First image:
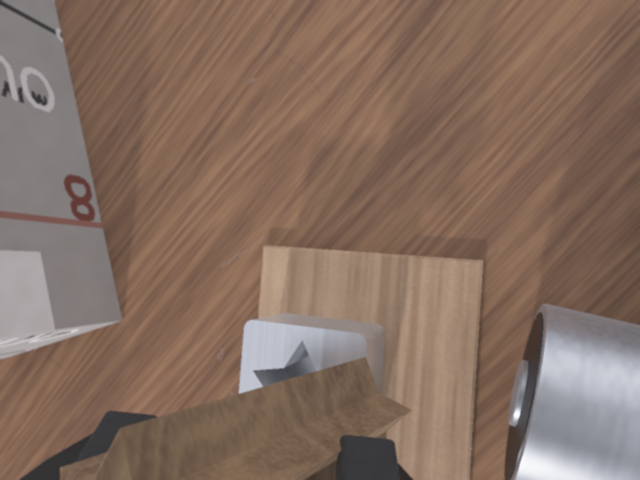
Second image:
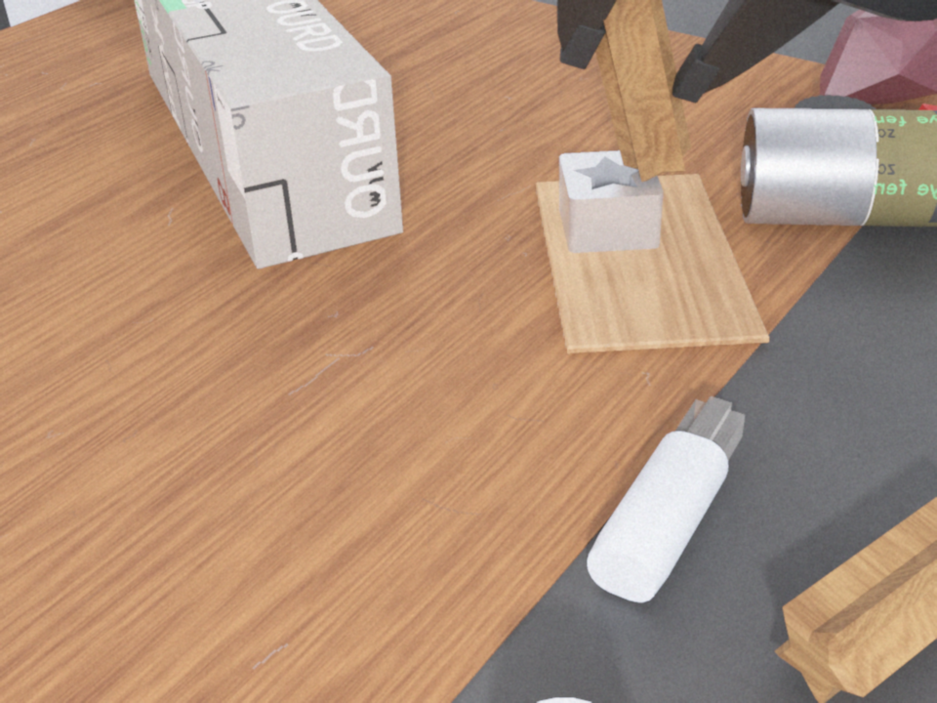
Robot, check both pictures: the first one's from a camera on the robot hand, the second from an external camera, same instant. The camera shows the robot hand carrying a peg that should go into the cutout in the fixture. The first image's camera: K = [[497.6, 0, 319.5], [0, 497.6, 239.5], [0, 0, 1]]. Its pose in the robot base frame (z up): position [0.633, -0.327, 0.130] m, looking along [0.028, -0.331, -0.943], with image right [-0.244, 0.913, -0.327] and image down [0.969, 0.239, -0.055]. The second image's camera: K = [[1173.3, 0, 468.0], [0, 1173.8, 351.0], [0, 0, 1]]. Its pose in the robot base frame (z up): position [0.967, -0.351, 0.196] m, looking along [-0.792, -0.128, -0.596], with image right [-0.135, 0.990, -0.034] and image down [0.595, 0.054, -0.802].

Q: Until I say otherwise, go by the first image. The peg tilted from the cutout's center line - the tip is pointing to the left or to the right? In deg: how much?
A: 15° right
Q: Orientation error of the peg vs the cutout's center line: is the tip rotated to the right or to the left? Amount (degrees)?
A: 15° right
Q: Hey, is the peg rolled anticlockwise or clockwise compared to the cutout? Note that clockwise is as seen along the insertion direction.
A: clockwise
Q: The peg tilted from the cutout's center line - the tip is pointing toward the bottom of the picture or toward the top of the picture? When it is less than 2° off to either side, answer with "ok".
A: ok
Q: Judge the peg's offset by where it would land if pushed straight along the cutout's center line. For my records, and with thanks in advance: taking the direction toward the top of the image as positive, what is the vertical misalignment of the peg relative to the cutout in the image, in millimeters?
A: -1 mm
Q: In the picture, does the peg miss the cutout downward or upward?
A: It misses downward in the picture.
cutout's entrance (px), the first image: [298, 395]
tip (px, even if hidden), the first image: [363, 411]
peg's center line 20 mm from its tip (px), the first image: [300, 442]
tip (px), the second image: [659, 165]
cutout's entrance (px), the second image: [610, 173]
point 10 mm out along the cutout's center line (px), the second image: [611, 141]
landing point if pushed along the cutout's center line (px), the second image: [659, 171]
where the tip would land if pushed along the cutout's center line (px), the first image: [366, 408]
